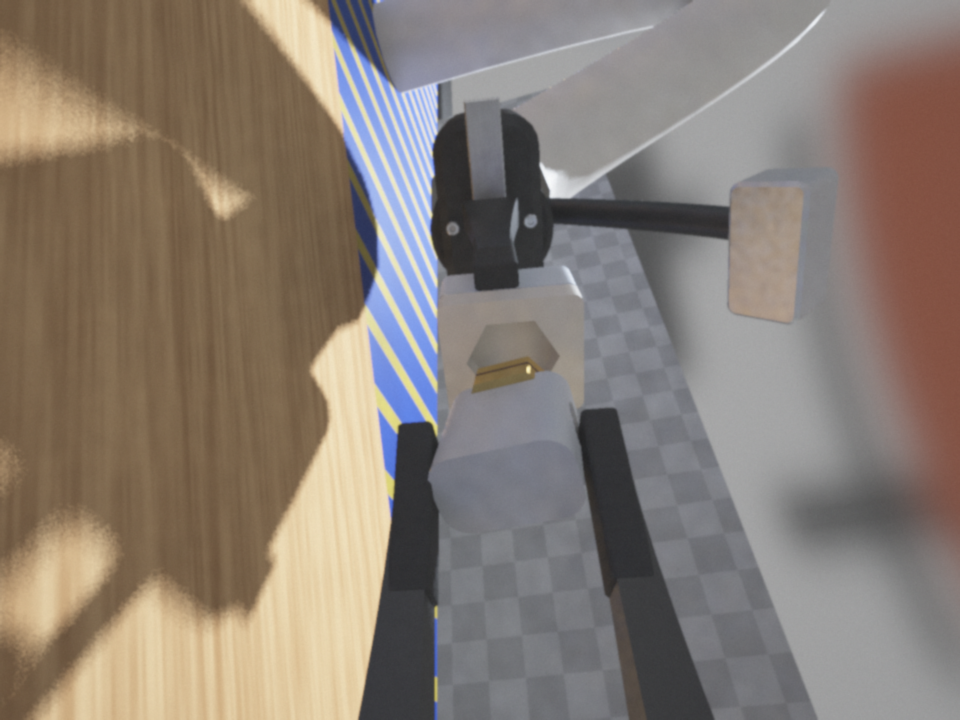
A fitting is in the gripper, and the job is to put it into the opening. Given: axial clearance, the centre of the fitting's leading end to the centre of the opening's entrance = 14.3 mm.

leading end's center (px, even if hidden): (515, 399)
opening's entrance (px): (512, 359)
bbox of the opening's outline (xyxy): [468, 321, 557, 395]
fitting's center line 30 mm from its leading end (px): (507, 475)
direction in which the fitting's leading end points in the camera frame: [0.13, -0.40, 0.91]
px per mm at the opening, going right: 3.9
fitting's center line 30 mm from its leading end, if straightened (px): (526, 484)
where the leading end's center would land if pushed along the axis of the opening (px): (512, 370)
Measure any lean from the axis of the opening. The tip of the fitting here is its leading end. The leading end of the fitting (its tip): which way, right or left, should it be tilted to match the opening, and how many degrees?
Left, 6.2°
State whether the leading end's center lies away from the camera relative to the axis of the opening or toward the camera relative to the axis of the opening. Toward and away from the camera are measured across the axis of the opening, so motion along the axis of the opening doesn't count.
away
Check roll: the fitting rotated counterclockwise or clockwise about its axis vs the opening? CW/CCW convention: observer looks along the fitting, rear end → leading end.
counterclockwise
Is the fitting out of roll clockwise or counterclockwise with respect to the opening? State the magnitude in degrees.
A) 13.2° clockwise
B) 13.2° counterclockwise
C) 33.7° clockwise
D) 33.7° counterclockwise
B
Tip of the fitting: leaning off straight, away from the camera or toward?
Away
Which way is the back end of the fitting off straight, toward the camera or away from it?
Toward the camera, by 4.6°.
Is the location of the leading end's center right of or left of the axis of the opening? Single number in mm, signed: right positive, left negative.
-0.4
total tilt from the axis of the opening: 7.7°
